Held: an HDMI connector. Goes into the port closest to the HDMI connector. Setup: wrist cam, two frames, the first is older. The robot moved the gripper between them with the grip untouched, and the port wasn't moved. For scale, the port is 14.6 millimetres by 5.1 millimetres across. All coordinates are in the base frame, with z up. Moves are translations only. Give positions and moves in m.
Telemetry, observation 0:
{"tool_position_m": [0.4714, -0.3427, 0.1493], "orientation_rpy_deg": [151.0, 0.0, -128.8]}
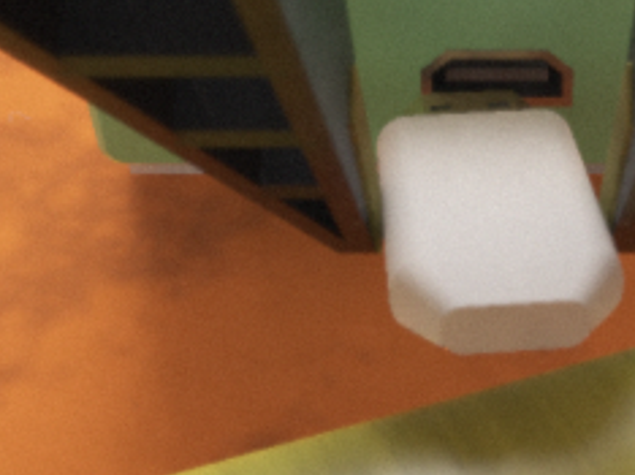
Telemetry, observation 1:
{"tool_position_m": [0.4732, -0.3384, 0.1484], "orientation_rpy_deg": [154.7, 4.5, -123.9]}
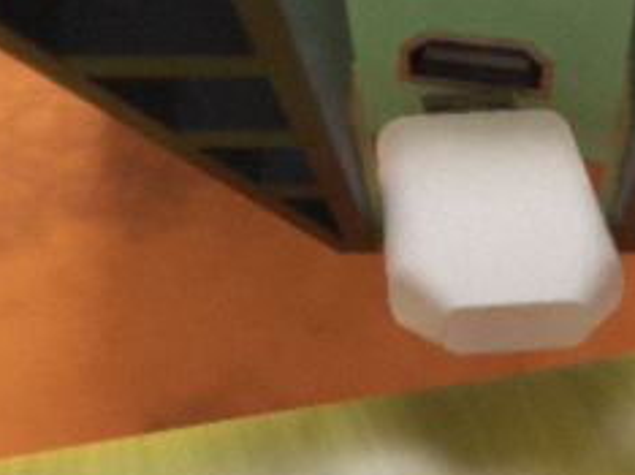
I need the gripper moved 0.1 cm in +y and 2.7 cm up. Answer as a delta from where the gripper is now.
[0.0000, 0.0010, 0.0270]
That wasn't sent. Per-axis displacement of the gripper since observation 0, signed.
[0.0018, 0.0043, -0.0009]
